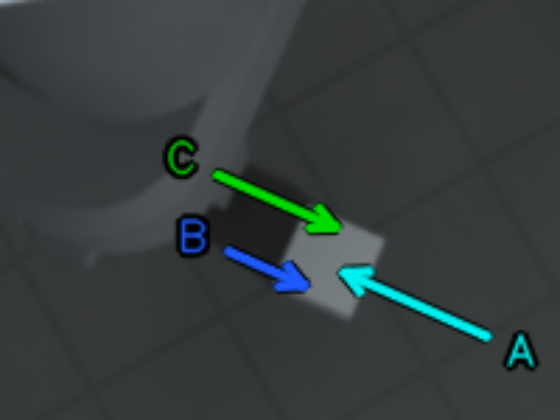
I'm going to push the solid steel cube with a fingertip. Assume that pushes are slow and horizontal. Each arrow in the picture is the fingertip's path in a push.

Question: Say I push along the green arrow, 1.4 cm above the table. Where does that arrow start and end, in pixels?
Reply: From (217, 174) to (334, 227)

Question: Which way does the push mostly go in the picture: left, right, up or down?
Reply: right

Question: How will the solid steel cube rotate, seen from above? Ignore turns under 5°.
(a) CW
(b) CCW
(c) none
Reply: a
